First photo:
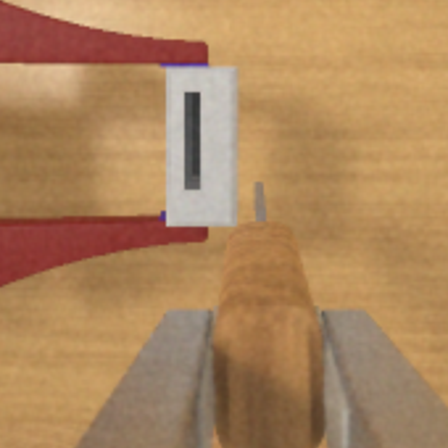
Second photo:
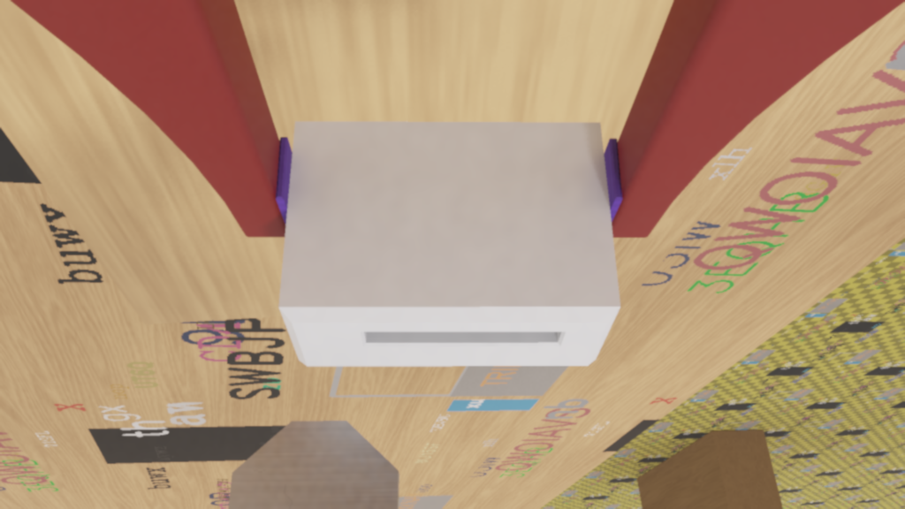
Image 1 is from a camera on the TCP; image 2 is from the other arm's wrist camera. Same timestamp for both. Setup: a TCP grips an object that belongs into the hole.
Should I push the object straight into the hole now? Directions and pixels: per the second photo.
Not yet. Shift the object 21 mm right and 20 mm towards the camera. Then guide it straight in.

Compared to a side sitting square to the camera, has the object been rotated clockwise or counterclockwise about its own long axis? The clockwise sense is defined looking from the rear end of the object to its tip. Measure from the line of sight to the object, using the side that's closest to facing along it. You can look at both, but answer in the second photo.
Counterclockwise

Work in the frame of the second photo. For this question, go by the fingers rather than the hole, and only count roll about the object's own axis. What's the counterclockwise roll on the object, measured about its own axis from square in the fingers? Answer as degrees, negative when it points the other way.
+2
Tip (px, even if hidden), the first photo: [259, 222]
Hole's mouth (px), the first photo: [192, 141]
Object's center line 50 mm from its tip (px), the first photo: [262, 272]
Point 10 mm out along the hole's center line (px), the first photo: [189, 144]
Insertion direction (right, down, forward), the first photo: [0.00, 0.00, 1.00]
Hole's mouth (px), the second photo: [462, 339]
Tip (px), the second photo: [319, 421]
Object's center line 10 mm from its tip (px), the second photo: [315, 486]
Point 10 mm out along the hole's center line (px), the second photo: [464, 408]
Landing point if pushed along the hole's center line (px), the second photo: [321, 384]
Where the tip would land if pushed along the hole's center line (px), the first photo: [259, 218]

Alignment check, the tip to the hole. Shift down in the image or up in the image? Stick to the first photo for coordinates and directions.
Up

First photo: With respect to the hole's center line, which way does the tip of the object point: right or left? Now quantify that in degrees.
0 degrees

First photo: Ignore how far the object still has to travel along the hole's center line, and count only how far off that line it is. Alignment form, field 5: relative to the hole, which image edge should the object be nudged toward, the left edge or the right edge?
Left edge

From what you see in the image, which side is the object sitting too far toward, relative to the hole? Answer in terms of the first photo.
The right
